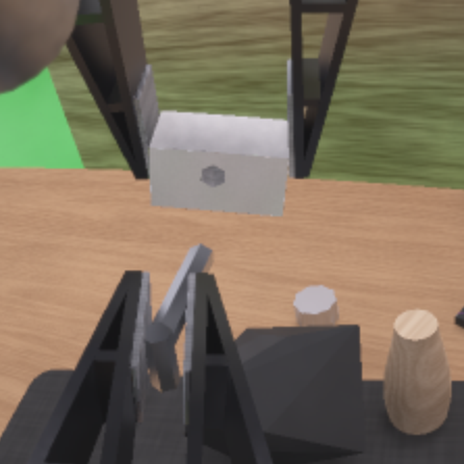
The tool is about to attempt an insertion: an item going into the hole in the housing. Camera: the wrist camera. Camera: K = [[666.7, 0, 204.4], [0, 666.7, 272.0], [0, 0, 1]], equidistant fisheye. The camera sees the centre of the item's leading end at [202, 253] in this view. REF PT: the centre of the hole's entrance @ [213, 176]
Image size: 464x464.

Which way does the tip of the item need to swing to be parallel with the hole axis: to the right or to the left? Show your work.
Tip at [202, 253]
30 mm back along its center line: [160, 341]
If it were straight, that would be at [186, 349]
The difference has a component of 27.3 px to the left
At about 5.01 px/mm, that's 27.3 / 5.01 = 5.4 mm
Its tail end leans asin(5.4 / 30) = 10° that way, so its tip points to the right
Answer: Left
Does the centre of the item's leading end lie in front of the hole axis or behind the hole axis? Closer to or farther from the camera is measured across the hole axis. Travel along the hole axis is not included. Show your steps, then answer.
Tip at [202, 253], hole at [213, 176]
Gap along the axis ≈ 20.5 mm
Pushed straight in, it lands at [211, 202]
Its miss has a component of 26.0 px away from the viewer
Scale that way ≈ 3.24 px/mm
Offset = 26.0 / 3.24 = 8.0 mm
Answer: Behind
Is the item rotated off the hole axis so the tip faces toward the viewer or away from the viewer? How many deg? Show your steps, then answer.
Tip at [202, 253]
30 mm back along its center line: [160, 341]
If it were straight, that would be at [186, 349]
The difference has a component of 2.1 px toward the viewer
At about 3.31 px/mm, that's 2.1 / 3.31 = 0.6 mm
Its tail end leans asin(0.6 / 30) = 1° that way, so its tip points away from the viewer
Answer: 1° away
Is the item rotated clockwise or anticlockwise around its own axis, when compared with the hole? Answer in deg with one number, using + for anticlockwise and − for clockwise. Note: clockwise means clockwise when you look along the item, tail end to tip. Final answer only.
8
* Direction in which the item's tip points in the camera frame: [0.28, -0.60, 0.75]
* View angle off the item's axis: 40°
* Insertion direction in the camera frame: [0.11, -0.66, 0.74]
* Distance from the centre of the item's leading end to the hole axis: 8.0 mm
